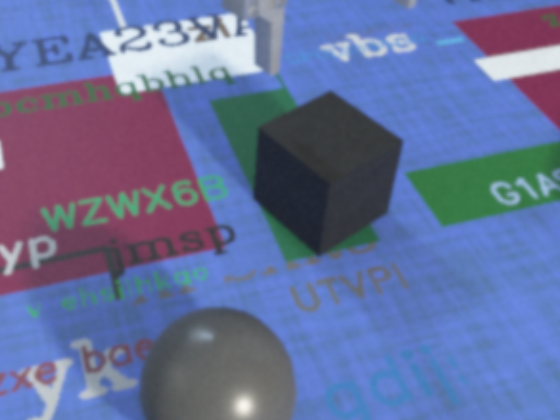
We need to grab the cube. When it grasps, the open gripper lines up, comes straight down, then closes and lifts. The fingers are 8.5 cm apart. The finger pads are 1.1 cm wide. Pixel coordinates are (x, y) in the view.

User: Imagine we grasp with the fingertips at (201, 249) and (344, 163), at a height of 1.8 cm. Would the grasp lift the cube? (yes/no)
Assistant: no
